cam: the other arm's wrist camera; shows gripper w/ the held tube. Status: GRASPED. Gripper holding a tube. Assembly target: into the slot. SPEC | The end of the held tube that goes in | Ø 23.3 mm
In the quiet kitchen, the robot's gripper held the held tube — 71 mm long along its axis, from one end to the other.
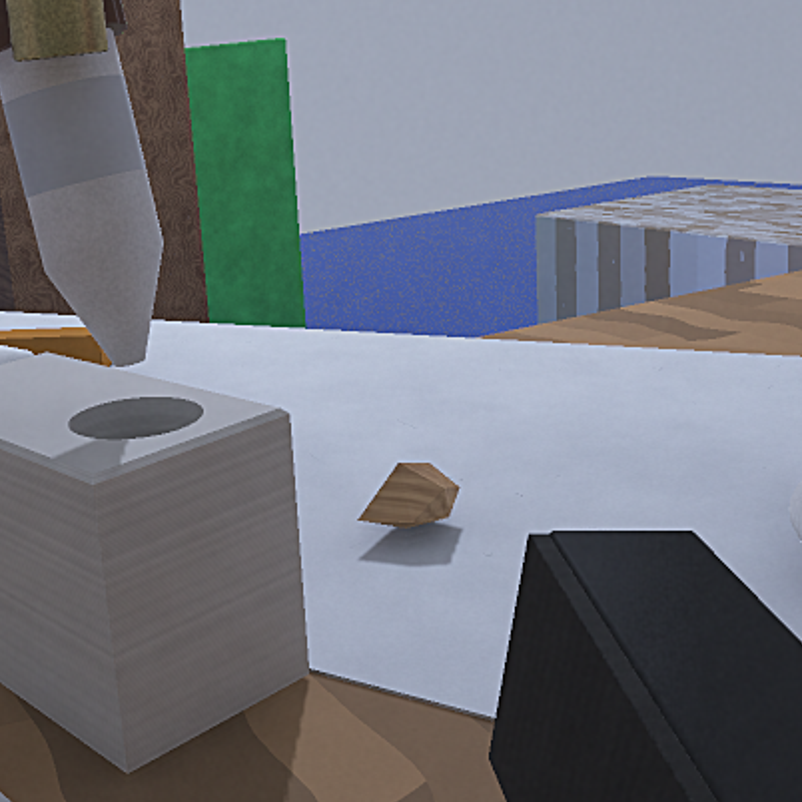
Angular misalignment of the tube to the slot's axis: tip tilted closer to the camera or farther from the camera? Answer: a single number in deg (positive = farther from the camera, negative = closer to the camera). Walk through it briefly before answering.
If it were straight, the tube would be seen about 76° from end-on
It's seen about 83° from end-on
Its rear end leans 83 - 76 = 7° farther from the camera, so its tip points closer to the camera
=> -7
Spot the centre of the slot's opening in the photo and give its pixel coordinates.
(135, 416)
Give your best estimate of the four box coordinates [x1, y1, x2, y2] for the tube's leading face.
[115, 359, 144, 367]
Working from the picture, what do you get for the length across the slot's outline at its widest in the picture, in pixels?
136 px
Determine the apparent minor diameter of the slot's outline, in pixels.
40 px
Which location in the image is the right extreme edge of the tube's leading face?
(144, 359)
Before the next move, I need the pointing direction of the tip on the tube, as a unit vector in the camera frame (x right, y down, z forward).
[0.24, 0.97, 0.10]
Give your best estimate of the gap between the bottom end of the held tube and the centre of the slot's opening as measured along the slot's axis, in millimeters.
10.4 mm
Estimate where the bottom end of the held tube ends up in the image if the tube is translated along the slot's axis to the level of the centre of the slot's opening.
(135, 414)
